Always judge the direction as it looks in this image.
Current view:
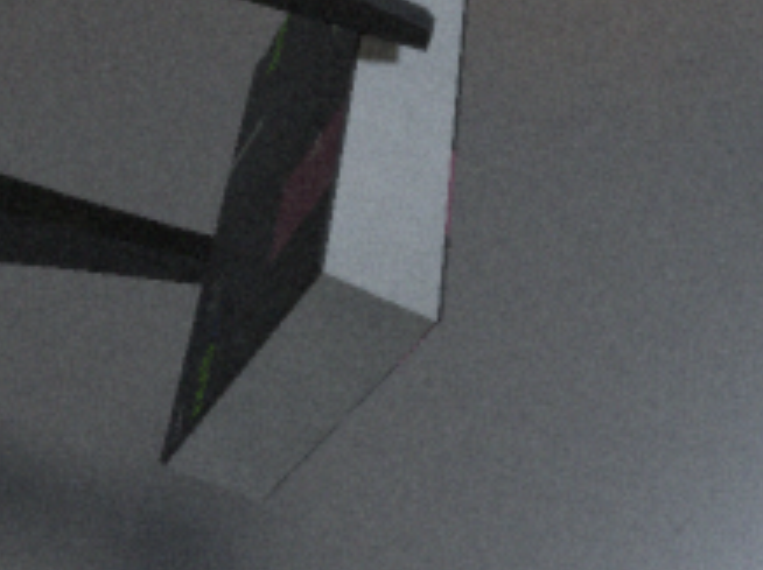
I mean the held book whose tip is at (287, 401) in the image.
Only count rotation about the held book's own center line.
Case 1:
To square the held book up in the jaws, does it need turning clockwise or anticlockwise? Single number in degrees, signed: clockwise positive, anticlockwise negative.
-14
